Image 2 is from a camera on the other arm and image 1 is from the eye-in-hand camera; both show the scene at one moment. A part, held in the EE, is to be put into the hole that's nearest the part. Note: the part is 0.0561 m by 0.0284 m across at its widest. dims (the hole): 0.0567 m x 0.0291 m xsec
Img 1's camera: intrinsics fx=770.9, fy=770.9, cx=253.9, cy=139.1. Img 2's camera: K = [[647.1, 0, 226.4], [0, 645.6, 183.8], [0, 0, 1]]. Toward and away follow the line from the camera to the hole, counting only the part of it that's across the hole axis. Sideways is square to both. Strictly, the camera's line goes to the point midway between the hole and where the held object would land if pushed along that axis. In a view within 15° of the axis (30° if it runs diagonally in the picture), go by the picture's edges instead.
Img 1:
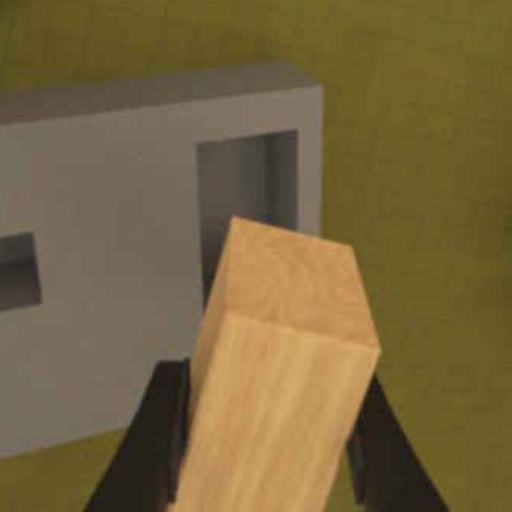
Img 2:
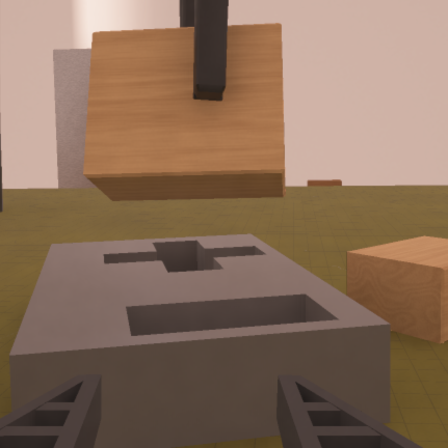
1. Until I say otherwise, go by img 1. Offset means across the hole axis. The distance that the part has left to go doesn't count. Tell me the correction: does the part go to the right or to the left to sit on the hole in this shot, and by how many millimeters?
To the right, 12.9 millimeters

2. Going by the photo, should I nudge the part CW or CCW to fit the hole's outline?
Nudge it 17° CCW.

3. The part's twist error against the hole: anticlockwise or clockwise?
The twist error is clockwise.

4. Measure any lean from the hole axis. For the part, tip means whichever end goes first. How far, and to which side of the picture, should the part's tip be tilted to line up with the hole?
15° to the left

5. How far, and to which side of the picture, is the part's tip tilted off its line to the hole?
15° to the right

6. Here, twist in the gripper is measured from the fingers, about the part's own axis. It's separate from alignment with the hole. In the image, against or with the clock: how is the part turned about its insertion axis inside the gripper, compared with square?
with the clock

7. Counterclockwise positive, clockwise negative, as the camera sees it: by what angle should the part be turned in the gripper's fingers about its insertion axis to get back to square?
15°

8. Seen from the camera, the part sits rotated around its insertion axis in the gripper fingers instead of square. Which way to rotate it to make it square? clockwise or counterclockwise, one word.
counterclockwise

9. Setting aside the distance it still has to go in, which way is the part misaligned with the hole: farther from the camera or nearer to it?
Farther

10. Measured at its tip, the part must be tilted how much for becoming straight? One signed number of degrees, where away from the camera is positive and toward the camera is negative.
-14°

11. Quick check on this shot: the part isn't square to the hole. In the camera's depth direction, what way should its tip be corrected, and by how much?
Toward the camera, 14°

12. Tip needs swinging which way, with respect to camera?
Toward the camera.
